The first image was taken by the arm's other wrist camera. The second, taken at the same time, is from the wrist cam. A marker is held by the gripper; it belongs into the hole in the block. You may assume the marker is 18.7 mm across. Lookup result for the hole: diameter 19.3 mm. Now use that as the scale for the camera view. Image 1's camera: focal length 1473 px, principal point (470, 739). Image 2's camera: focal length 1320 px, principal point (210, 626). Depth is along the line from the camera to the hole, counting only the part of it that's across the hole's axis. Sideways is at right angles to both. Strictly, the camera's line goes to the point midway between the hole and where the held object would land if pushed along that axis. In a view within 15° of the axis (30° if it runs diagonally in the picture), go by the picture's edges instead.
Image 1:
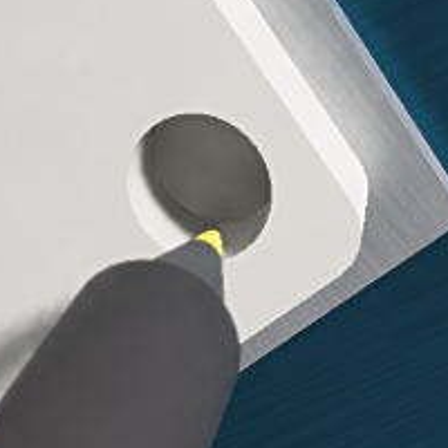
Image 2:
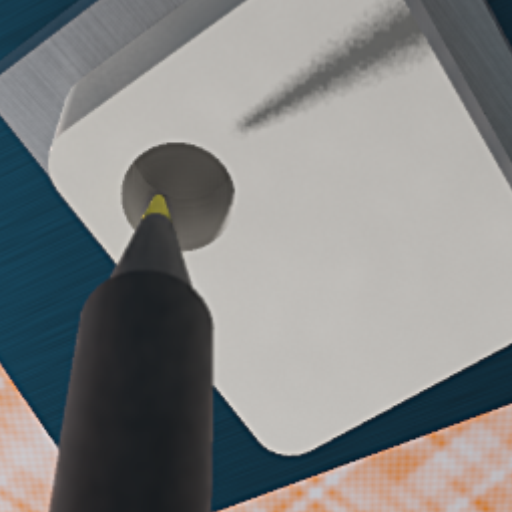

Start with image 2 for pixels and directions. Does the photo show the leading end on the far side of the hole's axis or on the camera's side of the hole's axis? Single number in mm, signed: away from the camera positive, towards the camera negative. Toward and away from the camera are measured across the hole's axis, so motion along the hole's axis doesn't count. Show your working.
Image 2: leading end at (158, 200), hole at (178, 198)
Image 1: leading end at (212, 238), hole at (200, 189)
Let g be the gap along the axis, d the offset away from image 2's camera, and s the offset to the right in image 2
s ≈ -3.1 mm
In image 2 it looks 0.8 mm out along the axis: 0.43 g + 0.9 d + 0.01 s = 0.8
In image 1 it looks 4.4 mm out along the axis: 0.28 g - 0.89 d + 0.35 s = 4.4
Solving: g = 8.9 mm, d = -3.3 mm
Final answer: -3.3
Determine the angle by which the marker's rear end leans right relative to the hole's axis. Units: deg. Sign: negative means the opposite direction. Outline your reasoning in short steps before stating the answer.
Leading end at (158, 200)
50 mm back along its center line: (143, 367)
If it were straight, that would be at (132, 367)
The difference has a component of 11.2 px right
At about 7.54 px/mm, that's 11.2 / 7.54 = 1.5 mm
Its rear end leans asin(1.5 / 50) = 2° that way, so its leading end points left
Final answer: +2
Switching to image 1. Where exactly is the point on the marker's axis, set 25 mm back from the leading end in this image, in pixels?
(179, 299)
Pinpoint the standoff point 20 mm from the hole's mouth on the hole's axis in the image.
(178, 231)
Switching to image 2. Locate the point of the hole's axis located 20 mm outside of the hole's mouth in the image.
(170, 255)
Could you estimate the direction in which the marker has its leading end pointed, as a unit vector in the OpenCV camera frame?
[0.01, -0.68, 0.73]
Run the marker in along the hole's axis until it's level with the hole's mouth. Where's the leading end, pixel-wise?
(162, 176)
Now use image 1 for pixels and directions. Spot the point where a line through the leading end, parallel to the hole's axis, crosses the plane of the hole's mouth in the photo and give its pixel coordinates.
(221, 219)
